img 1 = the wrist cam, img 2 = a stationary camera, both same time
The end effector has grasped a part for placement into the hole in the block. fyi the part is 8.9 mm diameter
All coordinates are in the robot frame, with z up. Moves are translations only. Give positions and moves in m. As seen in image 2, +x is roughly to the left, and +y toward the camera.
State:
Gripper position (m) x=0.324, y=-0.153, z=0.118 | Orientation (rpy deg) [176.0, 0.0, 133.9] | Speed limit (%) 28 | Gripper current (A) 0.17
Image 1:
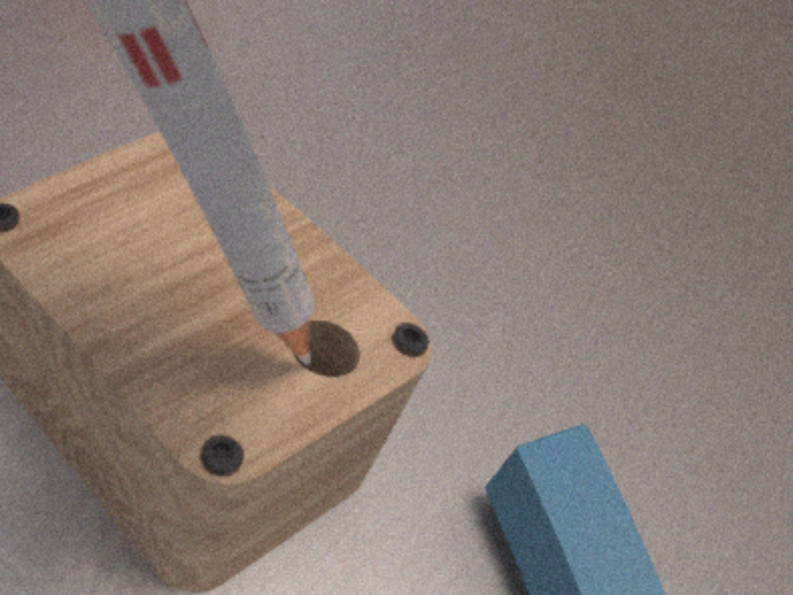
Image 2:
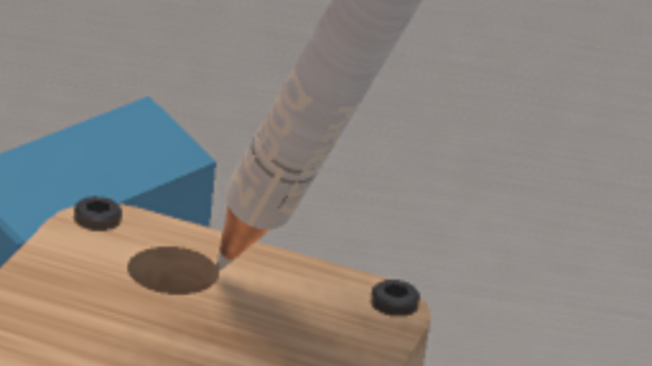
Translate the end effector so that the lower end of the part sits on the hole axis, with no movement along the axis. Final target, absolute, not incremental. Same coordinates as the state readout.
x=0.330, y=-0.153, z=0.118
